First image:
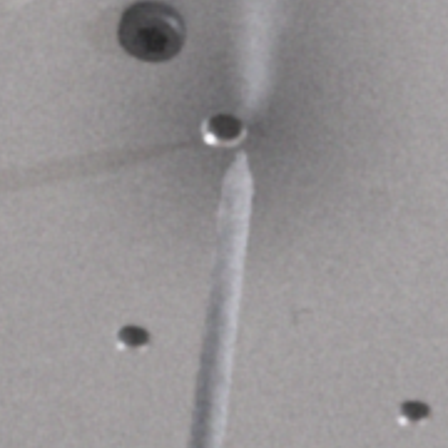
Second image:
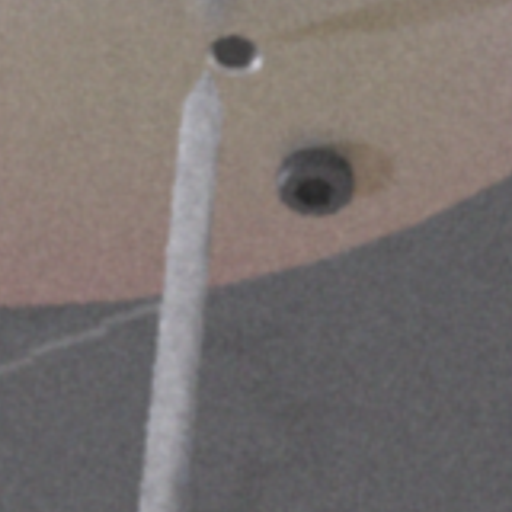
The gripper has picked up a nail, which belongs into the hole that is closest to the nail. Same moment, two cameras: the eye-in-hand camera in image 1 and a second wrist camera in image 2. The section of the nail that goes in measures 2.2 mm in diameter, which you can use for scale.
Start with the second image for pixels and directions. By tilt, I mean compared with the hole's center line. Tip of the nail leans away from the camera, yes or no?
Yes

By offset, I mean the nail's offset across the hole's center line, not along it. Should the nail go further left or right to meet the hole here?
right
